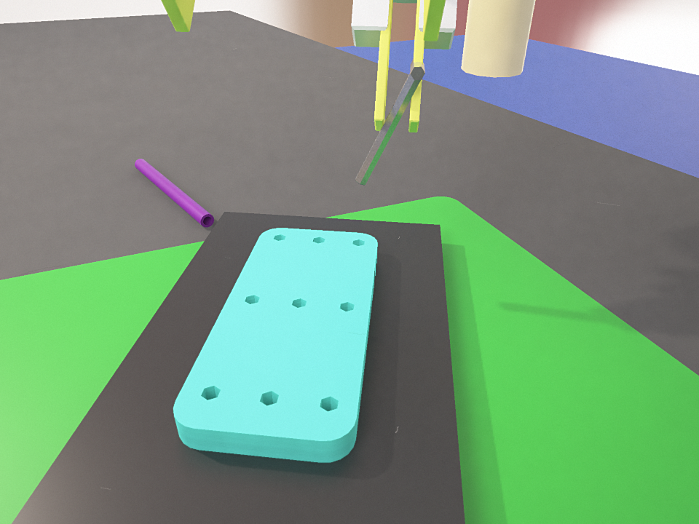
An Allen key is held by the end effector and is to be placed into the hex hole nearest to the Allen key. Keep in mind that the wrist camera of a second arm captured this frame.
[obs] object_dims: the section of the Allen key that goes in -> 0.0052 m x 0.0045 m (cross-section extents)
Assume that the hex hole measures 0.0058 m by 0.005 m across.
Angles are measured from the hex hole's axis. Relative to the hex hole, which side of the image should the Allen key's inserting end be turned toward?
Right
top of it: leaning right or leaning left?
right
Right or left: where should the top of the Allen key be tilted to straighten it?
left
